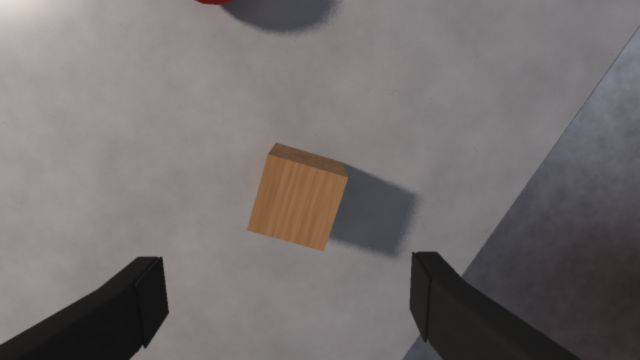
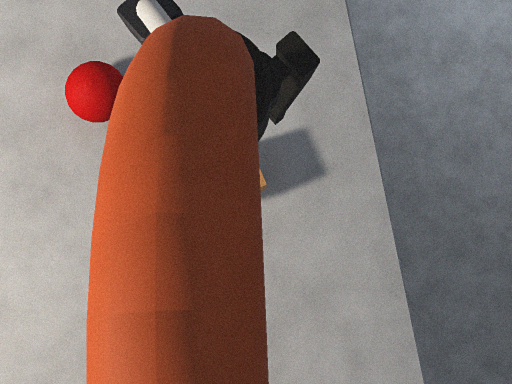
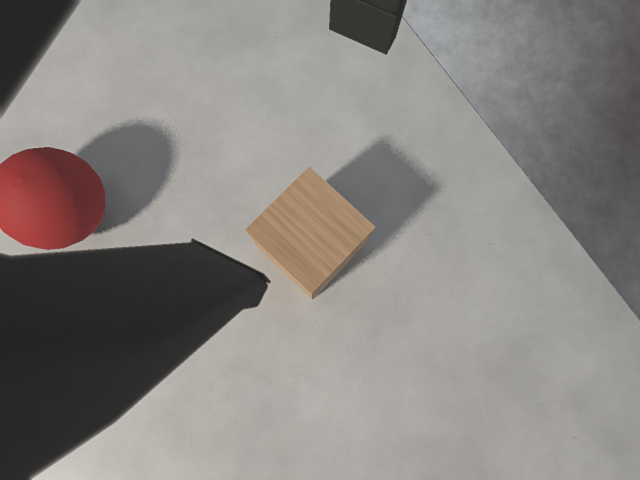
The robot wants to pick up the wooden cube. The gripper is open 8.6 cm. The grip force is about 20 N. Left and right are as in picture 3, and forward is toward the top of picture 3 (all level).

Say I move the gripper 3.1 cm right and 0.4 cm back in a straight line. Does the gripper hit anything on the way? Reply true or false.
false
